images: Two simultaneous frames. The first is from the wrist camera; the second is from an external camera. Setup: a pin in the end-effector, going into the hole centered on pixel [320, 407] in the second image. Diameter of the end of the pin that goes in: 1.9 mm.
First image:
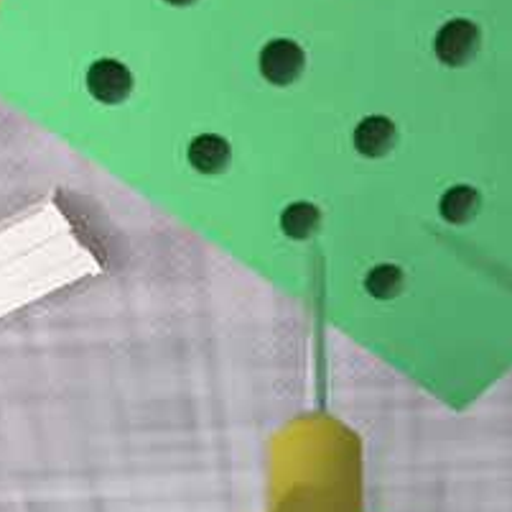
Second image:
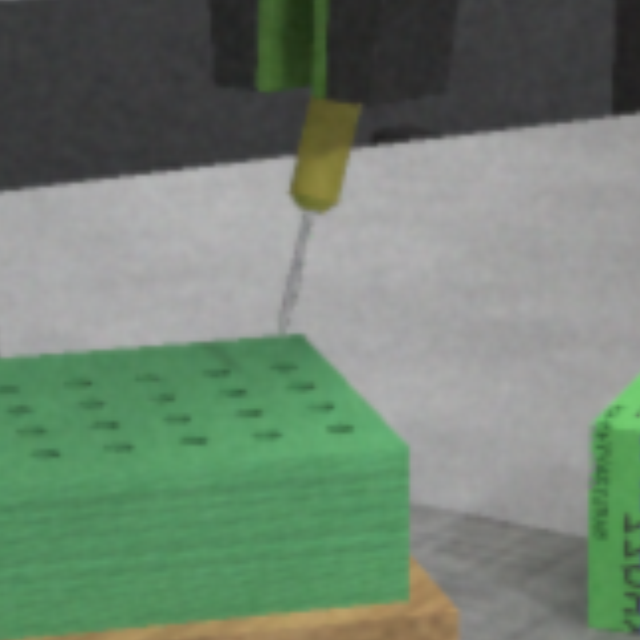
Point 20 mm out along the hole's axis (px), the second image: x=319, y=272
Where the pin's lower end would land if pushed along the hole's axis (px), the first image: x=311, y=186
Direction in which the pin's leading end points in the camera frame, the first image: [0.00, -0.90, 0.44]
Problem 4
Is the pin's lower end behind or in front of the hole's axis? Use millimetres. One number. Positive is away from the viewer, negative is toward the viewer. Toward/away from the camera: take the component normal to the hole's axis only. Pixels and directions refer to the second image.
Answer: 8.0
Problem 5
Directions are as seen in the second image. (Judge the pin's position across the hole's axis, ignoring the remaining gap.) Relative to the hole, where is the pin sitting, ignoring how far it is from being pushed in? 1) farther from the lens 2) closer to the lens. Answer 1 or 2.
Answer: 1
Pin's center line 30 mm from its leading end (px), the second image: x=327, y=135
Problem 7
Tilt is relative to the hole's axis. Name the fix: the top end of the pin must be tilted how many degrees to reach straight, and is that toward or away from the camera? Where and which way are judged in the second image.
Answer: 18 degrees toward the camera
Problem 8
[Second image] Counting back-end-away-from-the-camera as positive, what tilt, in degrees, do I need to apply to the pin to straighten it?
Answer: -18 degrees
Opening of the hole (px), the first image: x=209, y=154
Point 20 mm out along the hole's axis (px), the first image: x=196, y=271
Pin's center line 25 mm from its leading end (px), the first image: x=314, y=495
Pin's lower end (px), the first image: x=313, y=232
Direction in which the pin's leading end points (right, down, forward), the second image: [-0.23, 0.97, -0.05]
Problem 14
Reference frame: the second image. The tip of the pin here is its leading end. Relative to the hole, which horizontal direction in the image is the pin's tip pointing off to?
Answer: Left
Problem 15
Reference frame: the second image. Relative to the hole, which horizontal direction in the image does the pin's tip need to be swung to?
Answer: Right
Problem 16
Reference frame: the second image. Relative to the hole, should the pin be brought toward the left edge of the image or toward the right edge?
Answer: It should be brought toward the right edge.
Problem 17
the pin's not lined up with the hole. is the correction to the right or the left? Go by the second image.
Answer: to the right
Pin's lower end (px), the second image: x=281, y=335
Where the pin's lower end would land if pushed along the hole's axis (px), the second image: x=282, y=391
